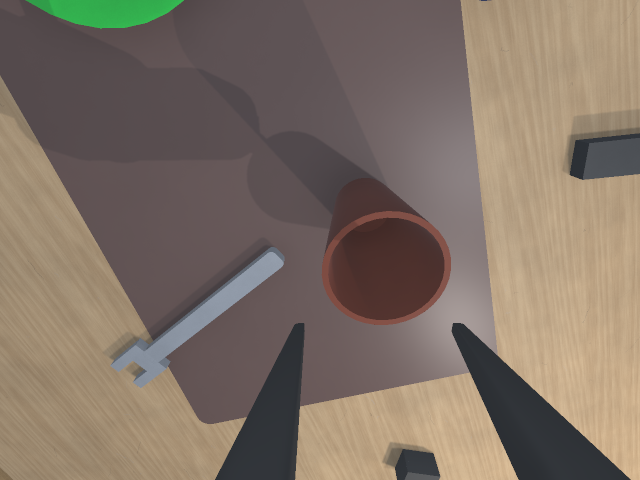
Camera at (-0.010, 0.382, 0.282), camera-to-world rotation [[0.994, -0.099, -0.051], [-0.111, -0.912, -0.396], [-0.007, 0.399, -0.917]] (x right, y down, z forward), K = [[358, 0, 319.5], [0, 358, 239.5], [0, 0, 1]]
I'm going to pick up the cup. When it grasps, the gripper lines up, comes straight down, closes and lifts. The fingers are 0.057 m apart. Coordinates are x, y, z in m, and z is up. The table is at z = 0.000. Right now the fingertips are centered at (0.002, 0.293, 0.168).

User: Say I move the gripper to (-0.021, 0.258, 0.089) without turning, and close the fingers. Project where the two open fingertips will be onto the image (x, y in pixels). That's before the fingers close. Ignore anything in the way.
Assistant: (281, 297) and (371, 297)

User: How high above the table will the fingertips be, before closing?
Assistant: 0.089 m

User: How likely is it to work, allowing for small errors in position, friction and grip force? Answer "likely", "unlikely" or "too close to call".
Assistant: unlikely

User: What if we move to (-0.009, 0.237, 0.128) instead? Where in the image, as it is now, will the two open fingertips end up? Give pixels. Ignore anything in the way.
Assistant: (301, 366) and (404, 366)
